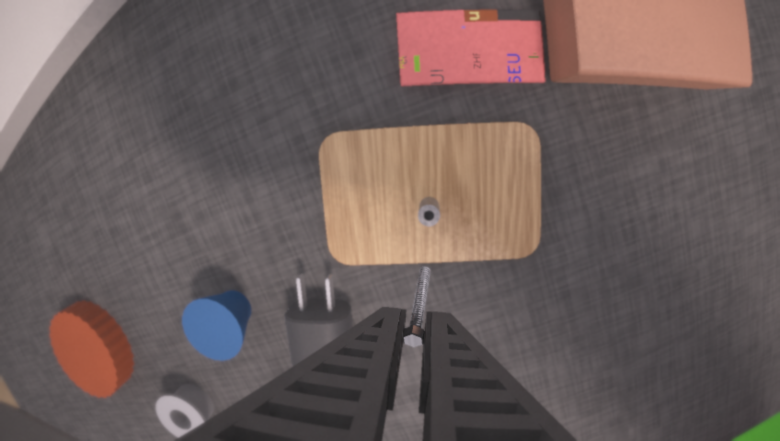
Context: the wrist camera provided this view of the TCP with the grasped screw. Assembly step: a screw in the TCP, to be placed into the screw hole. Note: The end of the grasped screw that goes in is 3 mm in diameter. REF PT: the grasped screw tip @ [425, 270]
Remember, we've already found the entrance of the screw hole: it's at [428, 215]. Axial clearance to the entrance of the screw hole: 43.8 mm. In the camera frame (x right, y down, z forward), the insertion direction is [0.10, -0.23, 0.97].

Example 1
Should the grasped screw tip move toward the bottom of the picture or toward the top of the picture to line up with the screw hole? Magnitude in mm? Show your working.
Leading end at [425, 270], screw hole at [428, 215]
Gap along the axis ≈ 43.8 mm
Pushed straight in, it lands at [427, 229]
Its miss has a component of 14.0 px toward the bottom of the picture
Scale that way ≈ 2.62 px/mm
Offset = 14.0 / 2.62 = 5.3 mm
So: up, 5.3 mm
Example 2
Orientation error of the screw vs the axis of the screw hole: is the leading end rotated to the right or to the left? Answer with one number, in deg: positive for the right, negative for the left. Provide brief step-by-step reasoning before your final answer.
Leading end at [425, 270]
20 mm back along its center line: [415, 324]
If it were straight, that would be at [423, 299]
The difference has a component of 6.9 px to the left
At about 4.27 px/mm, that's 6.9 / 4.27 = 1.6 mm
Its tail end leans asin(1.6 / 20) = 5° that way, so its leading end points to the right
So: 5
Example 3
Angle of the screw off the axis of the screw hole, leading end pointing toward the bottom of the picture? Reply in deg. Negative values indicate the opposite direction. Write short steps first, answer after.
Leading end at [425, 270]
20 mm back along its center line: [415, 324]
If it were straight, that would be at [423, 299]
The difference has a component of 27.6 px toward the bottom of the picture
At about 3.82 px/mm, that's 27.6 / 3.82 = 7.2 mm
Its tail end leans asin(7.2 / 20) = 21° that way, so its leading end points toward the top of the picture
So: -21
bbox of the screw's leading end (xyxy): [420, 266, 430, 273]
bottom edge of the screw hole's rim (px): [428, 220]
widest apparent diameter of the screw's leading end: 11 px
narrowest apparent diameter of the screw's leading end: 8 px
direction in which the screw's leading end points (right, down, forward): [0.17, -0.57, 0.81]
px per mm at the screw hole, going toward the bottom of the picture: 2.6
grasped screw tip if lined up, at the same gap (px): [427, 251]
